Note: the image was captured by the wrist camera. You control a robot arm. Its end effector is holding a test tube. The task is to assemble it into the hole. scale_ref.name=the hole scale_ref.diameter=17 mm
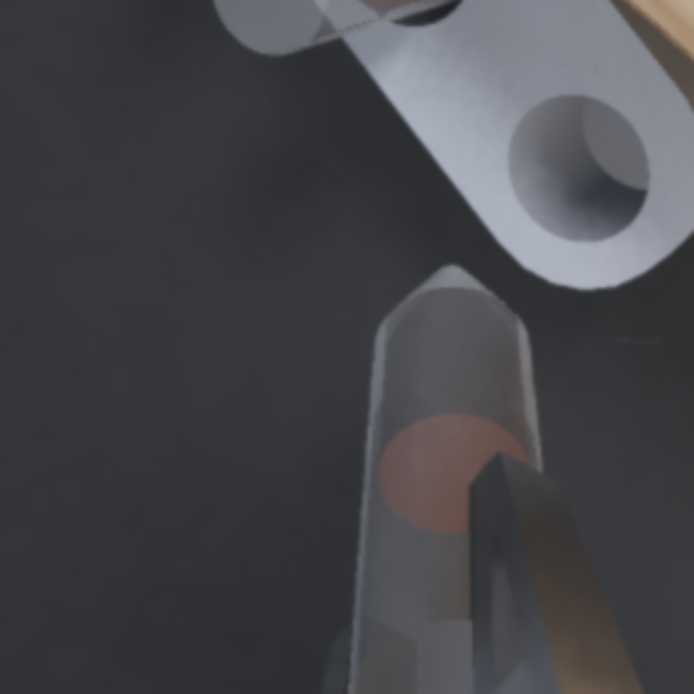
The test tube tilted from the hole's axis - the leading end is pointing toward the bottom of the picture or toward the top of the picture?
up

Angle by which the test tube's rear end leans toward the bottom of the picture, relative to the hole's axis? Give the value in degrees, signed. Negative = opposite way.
+10

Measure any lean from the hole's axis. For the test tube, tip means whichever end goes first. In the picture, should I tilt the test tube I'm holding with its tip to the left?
No

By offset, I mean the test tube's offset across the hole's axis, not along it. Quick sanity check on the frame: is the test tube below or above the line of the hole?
Below

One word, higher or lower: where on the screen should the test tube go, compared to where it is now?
higher

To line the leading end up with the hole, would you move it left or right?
right
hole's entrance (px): [577, 169]
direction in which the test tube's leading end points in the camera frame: [-0.01, -0.47, 0.88]
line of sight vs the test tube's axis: 31°
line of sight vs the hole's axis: 27°
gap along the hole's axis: 29 mm
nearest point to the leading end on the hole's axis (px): [456, 247]
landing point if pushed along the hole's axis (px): [571, 198]
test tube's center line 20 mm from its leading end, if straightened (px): [339, 358]
